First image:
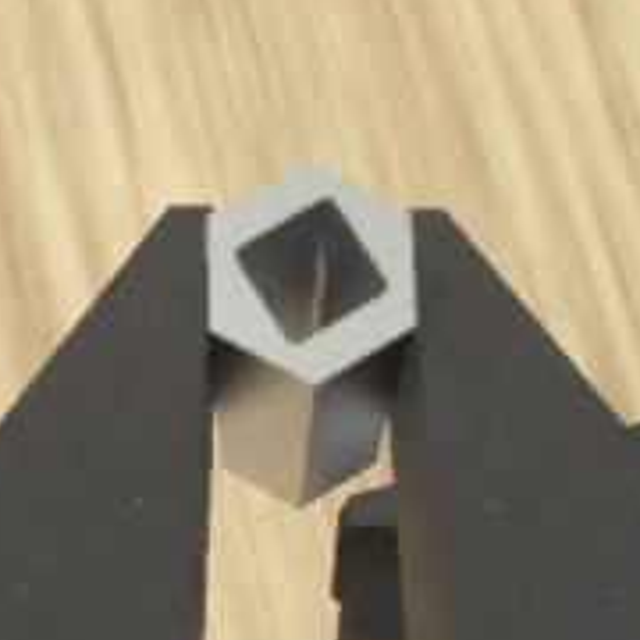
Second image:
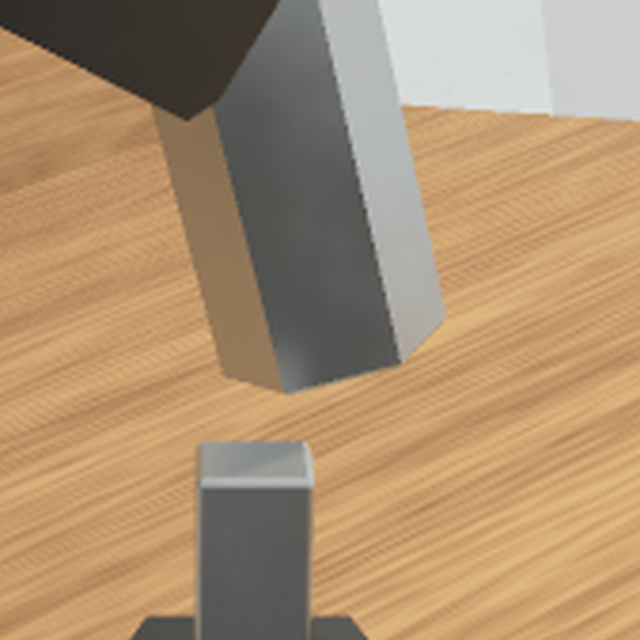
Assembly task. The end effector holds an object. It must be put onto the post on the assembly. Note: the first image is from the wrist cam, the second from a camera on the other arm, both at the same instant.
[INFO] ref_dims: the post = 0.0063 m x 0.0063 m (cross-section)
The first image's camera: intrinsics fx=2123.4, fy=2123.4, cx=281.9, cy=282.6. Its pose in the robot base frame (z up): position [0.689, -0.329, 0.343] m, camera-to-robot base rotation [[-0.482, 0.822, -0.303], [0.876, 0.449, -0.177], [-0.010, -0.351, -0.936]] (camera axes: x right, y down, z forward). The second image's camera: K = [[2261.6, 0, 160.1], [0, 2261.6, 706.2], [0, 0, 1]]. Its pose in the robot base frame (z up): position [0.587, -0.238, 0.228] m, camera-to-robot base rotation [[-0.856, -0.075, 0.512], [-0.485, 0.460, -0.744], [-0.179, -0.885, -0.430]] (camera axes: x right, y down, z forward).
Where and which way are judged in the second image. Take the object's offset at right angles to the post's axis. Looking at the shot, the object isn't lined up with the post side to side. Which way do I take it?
Left
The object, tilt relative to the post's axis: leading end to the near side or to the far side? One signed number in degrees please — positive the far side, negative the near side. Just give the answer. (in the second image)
1.4
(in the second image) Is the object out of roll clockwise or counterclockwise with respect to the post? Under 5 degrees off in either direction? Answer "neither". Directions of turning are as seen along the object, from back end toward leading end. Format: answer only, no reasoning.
counterclockwise
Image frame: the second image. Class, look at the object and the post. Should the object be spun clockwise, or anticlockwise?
clockwise
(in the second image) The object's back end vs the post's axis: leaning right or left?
left
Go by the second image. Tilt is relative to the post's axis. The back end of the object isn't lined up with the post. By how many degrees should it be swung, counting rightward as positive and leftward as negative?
+14.6°
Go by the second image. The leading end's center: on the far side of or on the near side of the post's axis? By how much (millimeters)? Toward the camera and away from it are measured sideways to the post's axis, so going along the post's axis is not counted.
far side, 13 mm
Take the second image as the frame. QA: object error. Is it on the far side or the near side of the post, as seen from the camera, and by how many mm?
Far side, 13 mm
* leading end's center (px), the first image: (296, 423)
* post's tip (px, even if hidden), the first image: (470, 494)
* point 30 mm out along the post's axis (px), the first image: (508, 293)
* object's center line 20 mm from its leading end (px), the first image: (302, 359)
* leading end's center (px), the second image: (335, 351)
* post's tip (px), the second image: (254, 458)
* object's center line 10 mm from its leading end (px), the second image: (295, 187)
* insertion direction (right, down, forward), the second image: [0.01, 0.89, 0.45]
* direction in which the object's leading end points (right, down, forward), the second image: [0.26, 0.86, 0.44]
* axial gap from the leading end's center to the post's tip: 2 mm
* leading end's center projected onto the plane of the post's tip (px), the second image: (334, 380)
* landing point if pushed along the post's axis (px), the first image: (296, 433)
